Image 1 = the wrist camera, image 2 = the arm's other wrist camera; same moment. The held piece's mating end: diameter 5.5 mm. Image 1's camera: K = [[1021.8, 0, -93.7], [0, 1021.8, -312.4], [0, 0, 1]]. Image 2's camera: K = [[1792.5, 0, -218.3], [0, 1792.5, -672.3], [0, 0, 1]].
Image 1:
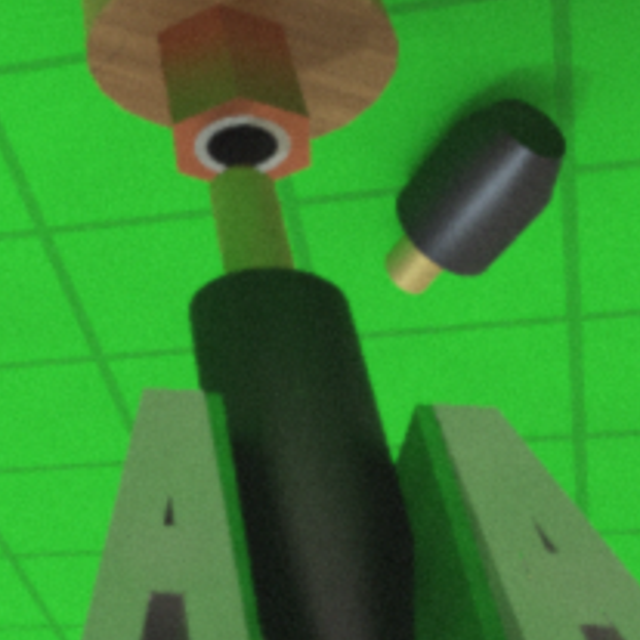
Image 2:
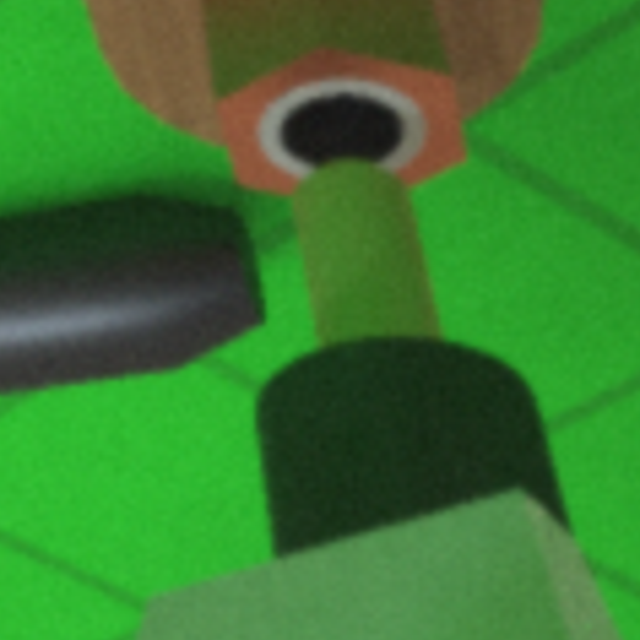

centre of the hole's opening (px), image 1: (241, 146)
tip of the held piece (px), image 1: (240, 179)
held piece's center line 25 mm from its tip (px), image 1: (315, 535)
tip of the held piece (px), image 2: (347, 182)
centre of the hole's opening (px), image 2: (341, 131)
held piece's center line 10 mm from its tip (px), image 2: (389, 391)
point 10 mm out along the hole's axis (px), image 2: (381, 327)
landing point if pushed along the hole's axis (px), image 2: (335, 122)
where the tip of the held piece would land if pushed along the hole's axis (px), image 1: (232, 144)
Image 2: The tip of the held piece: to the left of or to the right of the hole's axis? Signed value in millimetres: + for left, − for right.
0.2
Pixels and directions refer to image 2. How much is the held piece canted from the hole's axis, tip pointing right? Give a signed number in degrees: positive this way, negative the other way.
0.0
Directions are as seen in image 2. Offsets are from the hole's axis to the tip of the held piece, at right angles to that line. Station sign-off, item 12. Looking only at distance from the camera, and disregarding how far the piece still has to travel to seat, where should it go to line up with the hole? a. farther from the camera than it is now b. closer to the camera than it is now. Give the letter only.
a
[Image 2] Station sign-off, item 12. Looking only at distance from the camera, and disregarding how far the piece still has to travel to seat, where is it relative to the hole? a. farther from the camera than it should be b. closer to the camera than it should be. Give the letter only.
b
